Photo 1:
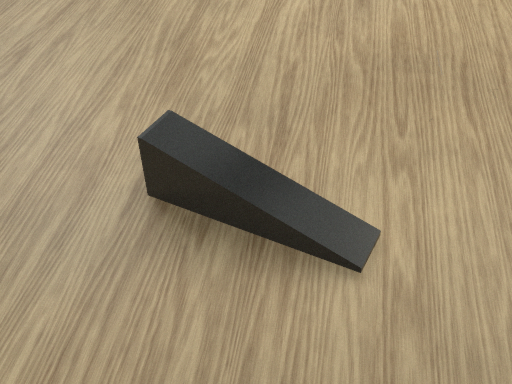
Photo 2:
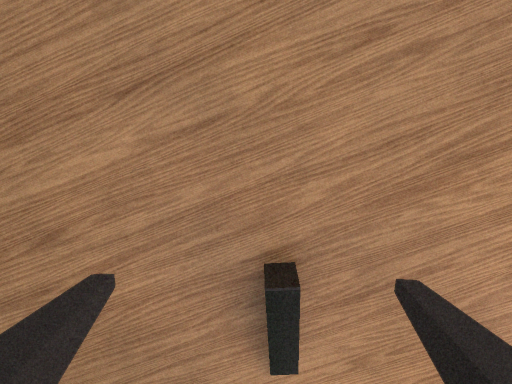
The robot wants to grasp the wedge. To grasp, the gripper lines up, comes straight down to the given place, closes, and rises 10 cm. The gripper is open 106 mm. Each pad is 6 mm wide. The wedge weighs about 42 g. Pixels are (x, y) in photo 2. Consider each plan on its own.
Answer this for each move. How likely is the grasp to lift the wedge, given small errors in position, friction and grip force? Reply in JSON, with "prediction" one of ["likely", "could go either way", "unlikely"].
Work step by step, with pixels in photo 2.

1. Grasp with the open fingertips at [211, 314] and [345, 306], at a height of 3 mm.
Way in: clear.
The fingers overlap it by 20 mm from their tips.
Width at the pads: 23 mm
Once gripped, the pads press on it head-on.
Weight: about 42 g
Center of mass: [282, 314], 3 mm horizontally from the middle of where it's gripped
The pads can hold that.
Answer: {"prediction": "likely"}

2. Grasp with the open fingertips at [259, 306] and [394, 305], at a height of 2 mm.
Way in: clear.
The fingers overlap it by 22 mm from their tips.
Width at the pads: 23 mm
Once gripped, the pads press on it head-on.
Weight: about 42 g
Center of mass: [282, 314], 1 mm horizontally from the middle of where it's gripped
The pads can hold that.
Answer: {"prediction": "likely"}

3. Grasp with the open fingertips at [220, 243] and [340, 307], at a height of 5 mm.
Way in: clear.
The fingers overlap it by 28 mm from their tips.
Width at the pads: 31 mm
Once gripped, the pads press on it about 10° from head-on.
Weight: about 42 g
Center of mass: [282, 314], 31 mm horizontally from the middle of where it's gripped
The pads can hold that.
Answer: {"prediction": "likely"}

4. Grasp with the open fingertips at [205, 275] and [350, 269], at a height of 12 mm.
Way in: clear.
The fingers overlap it by 22 mm from their tips.
Width at the pads: 23 mm
Once gripped, the pads press on it head-on.
Weight: about 42 g
Center of mass: [282, 314], 37 mm horizontally from the middle of where it's gripped
The pads can hold that.
Answer: {"prediction": "likely"}

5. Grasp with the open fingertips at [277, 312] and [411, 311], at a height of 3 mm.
Way in: a finger hits the wedge at [271, 326].
Answer: {"prediction": "unlikely"}

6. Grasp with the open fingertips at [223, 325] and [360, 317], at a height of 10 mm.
Way in: clear.
The fingers overlap it by 12 mm from their tips.
Width at the pads: 24 mm
Once gripped, the pads press on it head-on.
Weight: about 42 g
Center of mass: [282, 314], 8 mm horizontally from the middle of where it's gripped
The pads can hold that.
Answer: {"prediction": "likely"}

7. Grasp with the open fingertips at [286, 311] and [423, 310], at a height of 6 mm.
Way in: a finger hits the wedge at [281, 323].
Answer: {"prediction": "unlikely"}

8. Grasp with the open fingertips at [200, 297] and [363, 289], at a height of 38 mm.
Way in: clear.
Between the pads: nothing. They close 5 mm short of it.
Answer: {"prediction": "unlikely"}
